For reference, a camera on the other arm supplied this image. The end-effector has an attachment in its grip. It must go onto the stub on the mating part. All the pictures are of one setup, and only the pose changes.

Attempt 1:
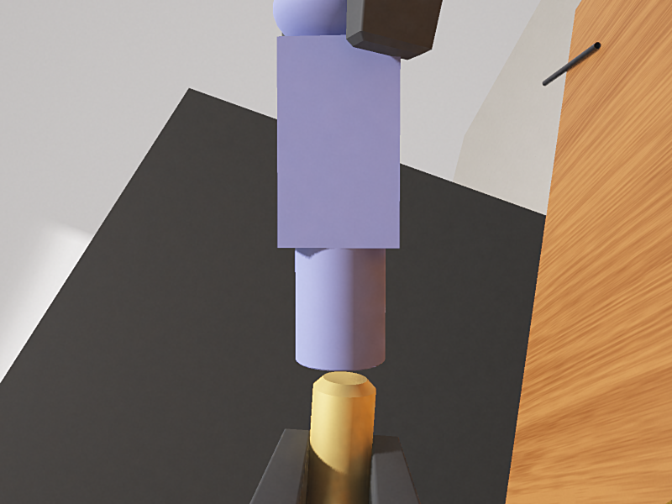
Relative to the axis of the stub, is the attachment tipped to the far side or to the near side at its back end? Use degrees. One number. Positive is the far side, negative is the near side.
-0.2

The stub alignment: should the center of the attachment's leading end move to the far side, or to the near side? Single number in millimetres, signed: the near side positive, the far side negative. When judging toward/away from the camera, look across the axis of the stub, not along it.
-2.7

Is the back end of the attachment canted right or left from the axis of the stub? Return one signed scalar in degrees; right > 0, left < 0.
-3.5
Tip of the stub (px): [345, 377]

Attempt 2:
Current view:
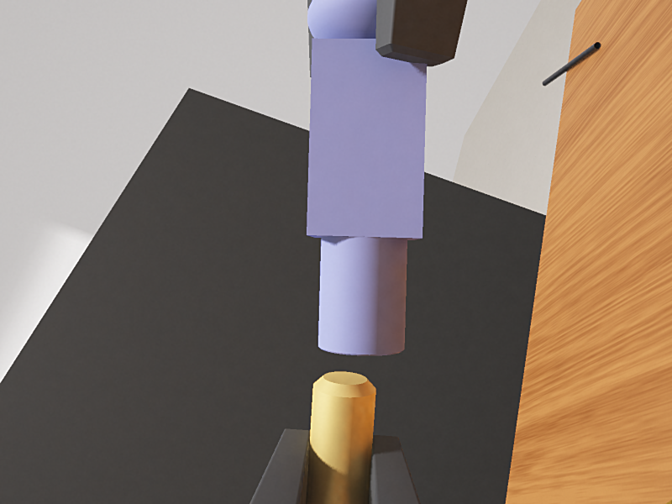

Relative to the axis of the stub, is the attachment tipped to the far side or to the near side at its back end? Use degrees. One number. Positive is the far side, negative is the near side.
3.4

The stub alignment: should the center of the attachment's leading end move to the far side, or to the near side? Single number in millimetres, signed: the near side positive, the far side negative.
1.5

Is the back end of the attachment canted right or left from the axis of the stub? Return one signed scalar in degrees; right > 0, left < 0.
-2.1
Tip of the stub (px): [345, 377]

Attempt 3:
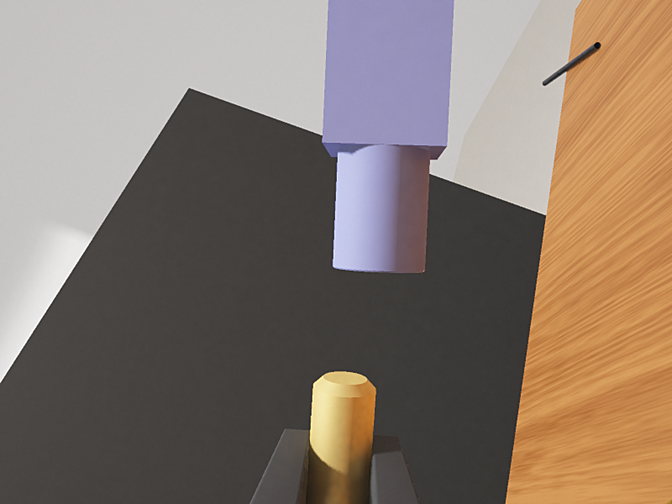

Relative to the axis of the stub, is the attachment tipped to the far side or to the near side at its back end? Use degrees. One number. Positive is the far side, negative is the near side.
1.6

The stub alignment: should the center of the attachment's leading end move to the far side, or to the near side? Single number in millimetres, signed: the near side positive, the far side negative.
-4.6

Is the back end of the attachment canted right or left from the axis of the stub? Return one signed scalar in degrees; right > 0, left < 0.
-1.2
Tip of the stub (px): [345, 377]

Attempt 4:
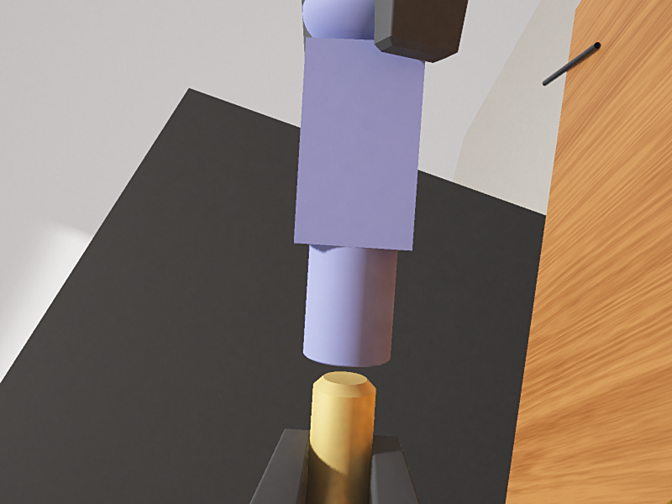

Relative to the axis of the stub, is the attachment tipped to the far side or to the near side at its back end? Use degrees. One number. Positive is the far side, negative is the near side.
0.0

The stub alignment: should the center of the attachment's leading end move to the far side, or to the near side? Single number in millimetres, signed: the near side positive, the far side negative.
0.0

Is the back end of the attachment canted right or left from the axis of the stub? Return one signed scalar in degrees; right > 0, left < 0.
0.0
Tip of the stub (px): [345, 377]

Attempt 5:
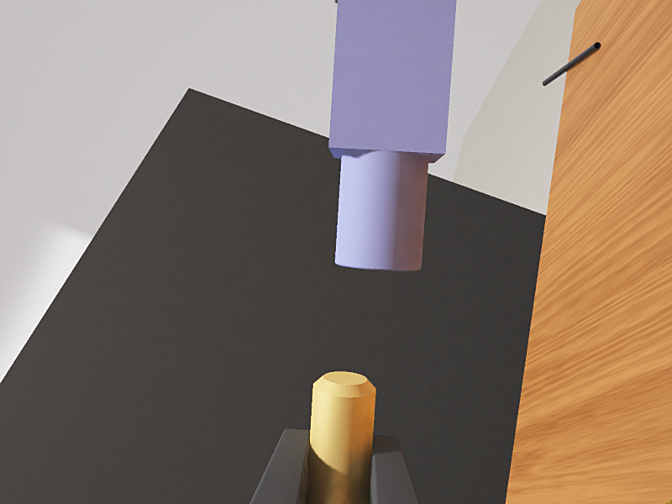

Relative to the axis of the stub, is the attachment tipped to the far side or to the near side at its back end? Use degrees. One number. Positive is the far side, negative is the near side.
0.0

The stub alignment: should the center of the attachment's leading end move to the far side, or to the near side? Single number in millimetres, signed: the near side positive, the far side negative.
2.9

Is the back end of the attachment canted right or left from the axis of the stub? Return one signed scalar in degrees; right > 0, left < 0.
0.0
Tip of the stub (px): [345, 377]
